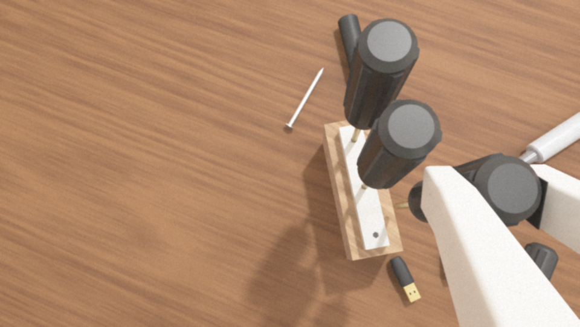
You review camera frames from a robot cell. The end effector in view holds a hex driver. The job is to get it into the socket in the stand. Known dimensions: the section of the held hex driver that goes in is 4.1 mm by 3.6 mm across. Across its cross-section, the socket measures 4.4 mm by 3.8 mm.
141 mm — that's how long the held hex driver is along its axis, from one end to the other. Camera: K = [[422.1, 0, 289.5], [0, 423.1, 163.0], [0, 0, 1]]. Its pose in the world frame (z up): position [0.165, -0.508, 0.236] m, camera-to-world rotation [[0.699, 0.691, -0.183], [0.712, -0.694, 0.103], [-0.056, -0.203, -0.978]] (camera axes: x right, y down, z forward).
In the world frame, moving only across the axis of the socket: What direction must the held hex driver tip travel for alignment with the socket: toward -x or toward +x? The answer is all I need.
+x
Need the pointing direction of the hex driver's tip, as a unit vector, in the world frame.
[-0.09, 0.00, -1.00]
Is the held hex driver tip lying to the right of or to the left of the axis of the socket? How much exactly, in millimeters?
13.2 mm right
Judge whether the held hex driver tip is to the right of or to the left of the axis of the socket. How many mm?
13.2 mm right
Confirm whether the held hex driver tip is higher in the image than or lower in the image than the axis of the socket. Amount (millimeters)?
18.0 mm higher
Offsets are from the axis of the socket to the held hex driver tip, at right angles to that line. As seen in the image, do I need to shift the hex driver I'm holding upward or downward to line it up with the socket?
downward
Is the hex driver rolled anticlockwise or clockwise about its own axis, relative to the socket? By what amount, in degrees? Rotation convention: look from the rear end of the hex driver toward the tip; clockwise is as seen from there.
Hard to tell from this view: probably between 24 degrees clockwise and 12 degrees anticlockwise. I'd look again from closer, or from another side.
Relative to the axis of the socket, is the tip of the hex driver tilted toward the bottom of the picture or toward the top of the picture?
Up
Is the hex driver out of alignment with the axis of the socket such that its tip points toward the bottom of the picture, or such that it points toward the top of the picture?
Up
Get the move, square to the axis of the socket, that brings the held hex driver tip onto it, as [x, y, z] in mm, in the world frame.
[3.6, -22.0, 0.0]
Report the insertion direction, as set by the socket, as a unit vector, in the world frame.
[0.00, 0.00, -1.00]
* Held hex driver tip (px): (395, 206)
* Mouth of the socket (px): (375, 235)
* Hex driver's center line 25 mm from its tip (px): (406, 204)
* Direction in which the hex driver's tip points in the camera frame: [-0.01, 0.14, 0.99]
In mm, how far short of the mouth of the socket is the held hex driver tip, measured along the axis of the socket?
Hard to tell when looking along the axis: about 0 to 22 mm. A look from the side would settle it.
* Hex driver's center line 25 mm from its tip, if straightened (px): (403, 202)
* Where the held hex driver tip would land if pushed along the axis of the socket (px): (395, 206)
